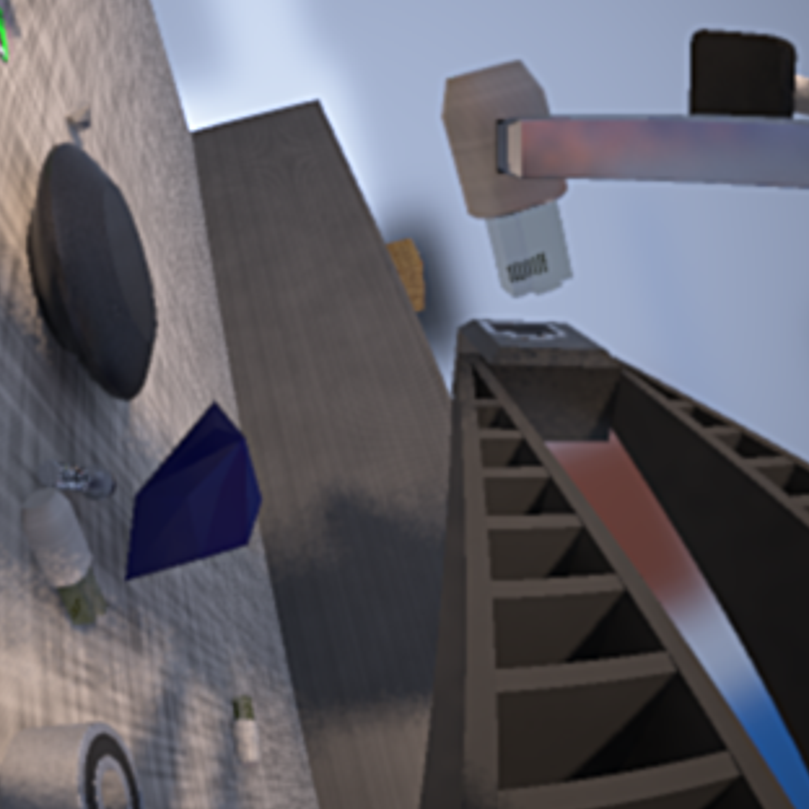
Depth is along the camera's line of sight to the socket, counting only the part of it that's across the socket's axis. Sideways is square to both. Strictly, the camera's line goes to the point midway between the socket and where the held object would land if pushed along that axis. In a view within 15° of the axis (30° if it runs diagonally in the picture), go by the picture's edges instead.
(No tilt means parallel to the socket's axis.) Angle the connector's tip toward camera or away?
toward
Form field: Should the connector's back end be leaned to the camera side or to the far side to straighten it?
The back end should be leaned 12° to the far side.
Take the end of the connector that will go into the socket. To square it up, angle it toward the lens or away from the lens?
Toward the lens
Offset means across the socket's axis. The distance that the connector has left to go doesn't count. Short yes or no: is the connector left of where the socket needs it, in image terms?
No
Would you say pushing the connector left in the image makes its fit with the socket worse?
No
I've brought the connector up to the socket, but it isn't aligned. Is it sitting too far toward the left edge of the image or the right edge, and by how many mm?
The right edge, 2 mm
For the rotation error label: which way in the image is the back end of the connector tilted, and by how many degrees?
Left, 17°
